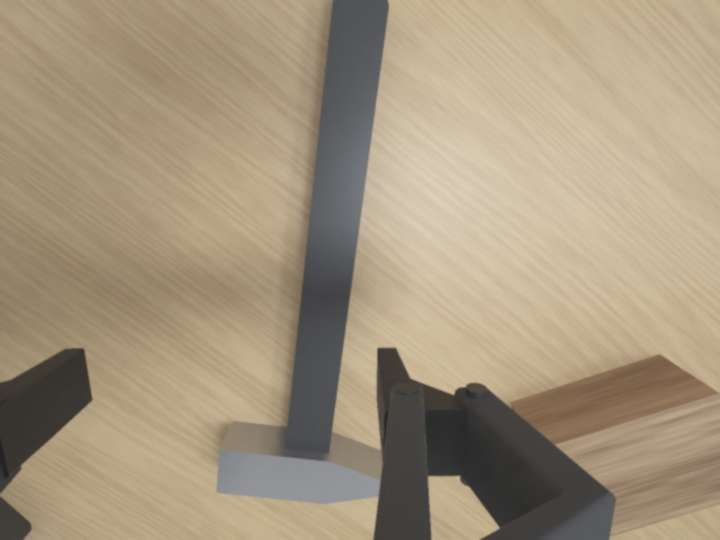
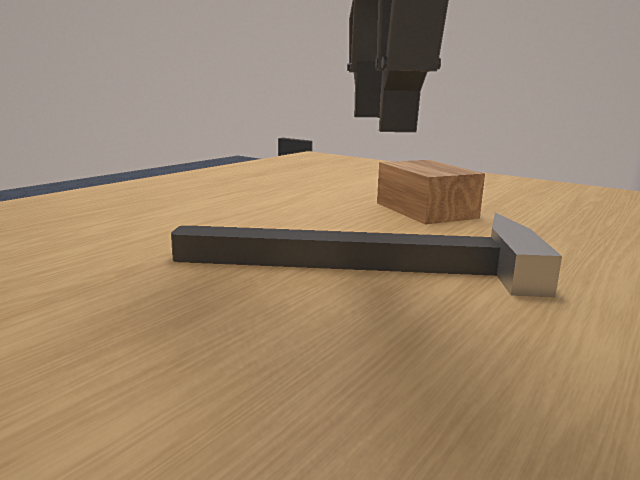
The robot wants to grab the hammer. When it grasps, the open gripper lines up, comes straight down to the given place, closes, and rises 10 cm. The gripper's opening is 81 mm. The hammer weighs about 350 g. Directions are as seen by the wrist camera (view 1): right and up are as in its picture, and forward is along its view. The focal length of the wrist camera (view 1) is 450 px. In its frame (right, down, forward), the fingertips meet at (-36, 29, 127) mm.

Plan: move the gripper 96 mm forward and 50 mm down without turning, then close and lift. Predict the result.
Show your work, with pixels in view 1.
Open fingertips: (205, 431) and (369, 430)
Their height above the table: 6 mm
Way in: clear.
The fingers overlap it by 17 mm from their tips.
Width at the pads: 58 mm
Once gripped, the pads press on it about 10° from head-on.
Weight: about 350 g
Center of mass: (303, 439), 7 mm horizontally from the middle of where it's gripped
The pads can hold that.
Answer: It's held firmly, and lifts cleanly.
